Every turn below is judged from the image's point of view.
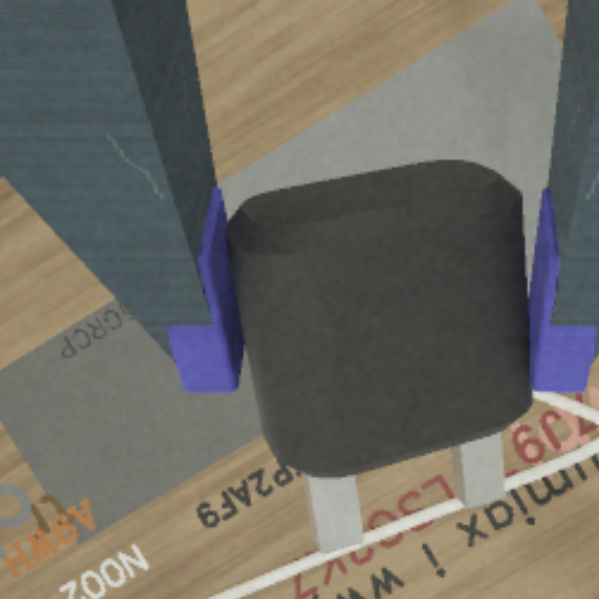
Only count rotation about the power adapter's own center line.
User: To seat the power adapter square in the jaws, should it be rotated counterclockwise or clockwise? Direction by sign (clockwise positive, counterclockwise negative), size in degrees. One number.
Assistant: 21
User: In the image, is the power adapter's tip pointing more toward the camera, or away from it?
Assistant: Away
